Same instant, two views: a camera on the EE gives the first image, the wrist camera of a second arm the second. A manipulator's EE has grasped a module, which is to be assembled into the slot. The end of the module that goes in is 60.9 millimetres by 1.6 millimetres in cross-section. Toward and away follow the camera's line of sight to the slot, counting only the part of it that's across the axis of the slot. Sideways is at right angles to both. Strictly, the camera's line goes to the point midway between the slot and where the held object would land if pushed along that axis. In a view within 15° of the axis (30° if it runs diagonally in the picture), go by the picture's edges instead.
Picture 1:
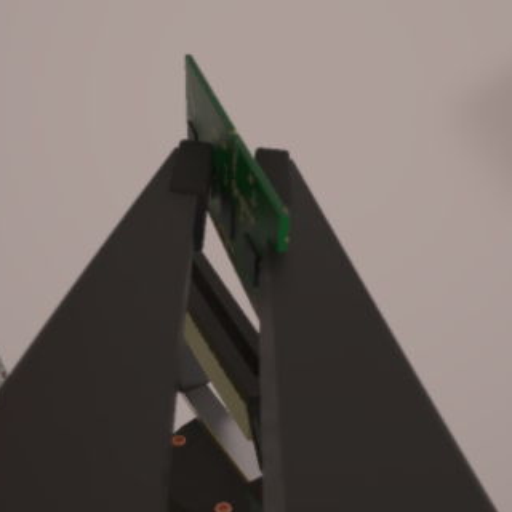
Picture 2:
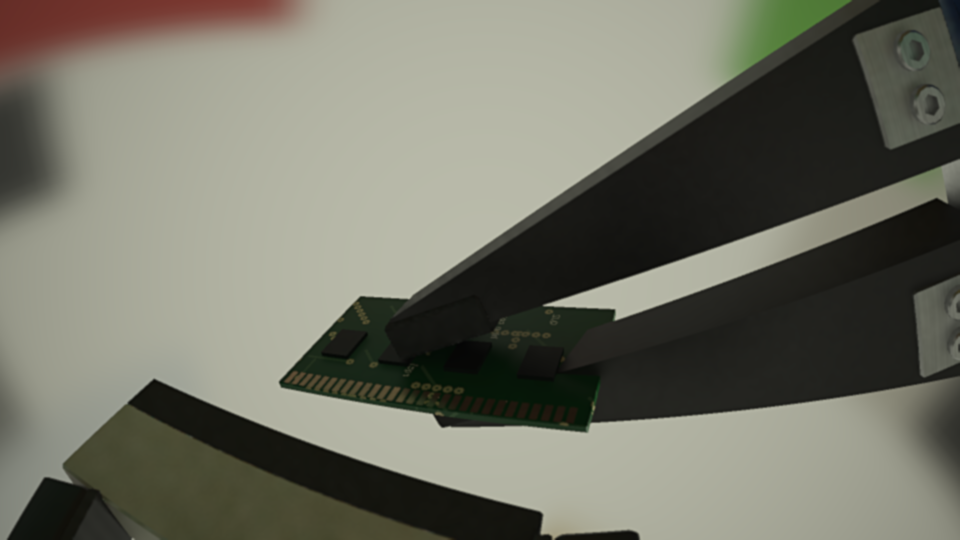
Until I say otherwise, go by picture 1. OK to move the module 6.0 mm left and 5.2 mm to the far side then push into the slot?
No. Turn the module 8.6° counterclockwise, as seen from its back end. Then make that move, and push it straight in.
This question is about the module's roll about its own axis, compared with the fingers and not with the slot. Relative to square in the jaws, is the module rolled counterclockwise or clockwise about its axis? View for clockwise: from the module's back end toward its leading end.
Counterclockwise
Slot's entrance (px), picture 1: [202, 285]
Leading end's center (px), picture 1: [226, 245]
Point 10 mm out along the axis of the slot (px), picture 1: [201, 258]
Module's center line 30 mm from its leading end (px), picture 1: [225, 136]
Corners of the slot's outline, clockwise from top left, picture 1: [152, 215], [163, 212], [269, 372], [255, 377]
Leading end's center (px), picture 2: [411, 408]
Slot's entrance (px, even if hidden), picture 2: [312, 464]
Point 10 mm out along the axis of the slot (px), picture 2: [344, 421]
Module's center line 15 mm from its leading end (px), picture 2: [443, 357]
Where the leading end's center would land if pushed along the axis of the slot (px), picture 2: [357, 492]
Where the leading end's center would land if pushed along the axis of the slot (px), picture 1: [226, 300]
